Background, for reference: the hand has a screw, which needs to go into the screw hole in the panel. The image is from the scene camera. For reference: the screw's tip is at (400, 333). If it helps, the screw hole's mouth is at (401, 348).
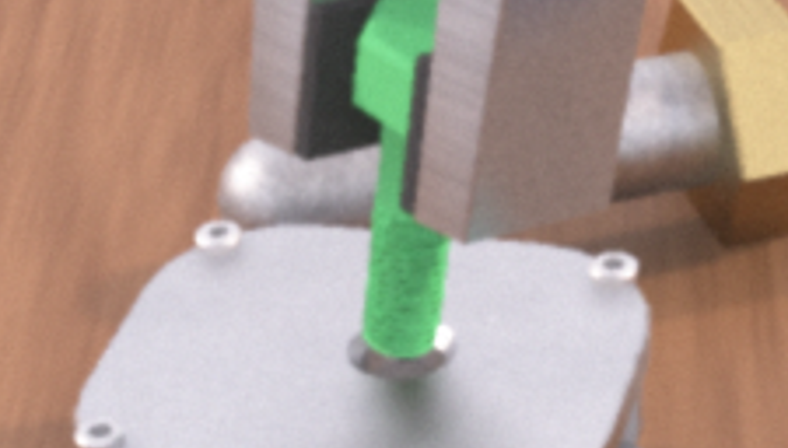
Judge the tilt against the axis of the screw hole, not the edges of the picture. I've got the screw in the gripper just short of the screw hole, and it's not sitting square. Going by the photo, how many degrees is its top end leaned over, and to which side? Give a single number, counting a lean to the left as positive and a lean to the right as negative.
-8°
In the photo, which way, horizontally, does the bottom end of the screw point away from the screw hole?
Left
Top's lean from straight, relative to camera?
9° toward the camera.
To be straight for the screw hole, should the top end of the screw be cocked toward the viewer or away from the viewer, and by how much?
Away from the viewer, 9°
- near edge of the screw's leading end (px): (401, 358)
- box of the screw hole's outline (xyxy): [359, 325, 443, 372]
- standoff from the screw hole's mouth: 1.9 mm
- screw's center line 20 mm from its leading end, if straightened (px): (386, 160)
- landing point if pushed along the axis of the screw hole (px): (401, 348)
